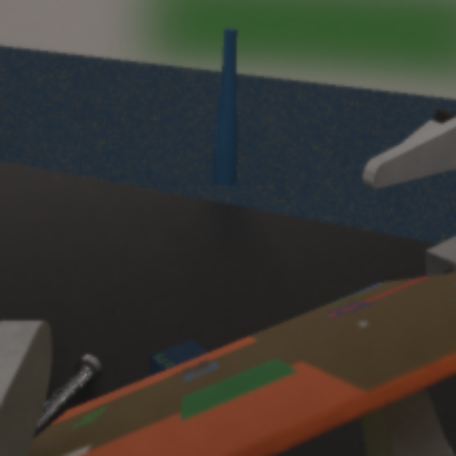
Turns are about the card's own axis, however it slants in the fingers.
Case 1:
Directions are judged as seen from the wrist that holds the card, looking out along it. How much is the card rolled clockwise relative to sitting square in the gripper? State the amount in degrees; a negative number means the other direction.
-20

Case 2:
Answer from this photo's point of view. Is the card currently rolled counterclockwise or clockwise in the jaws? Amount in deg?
counterclockwise, 20°

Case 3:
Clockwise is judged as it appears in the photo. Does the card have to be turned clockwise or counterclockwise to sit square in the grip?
clockwise

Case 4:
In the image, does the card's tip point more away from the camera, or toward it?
away

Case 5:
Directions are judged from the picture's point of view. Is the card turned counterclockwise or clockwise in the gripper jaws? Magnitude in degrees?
counterclockwise, 20°
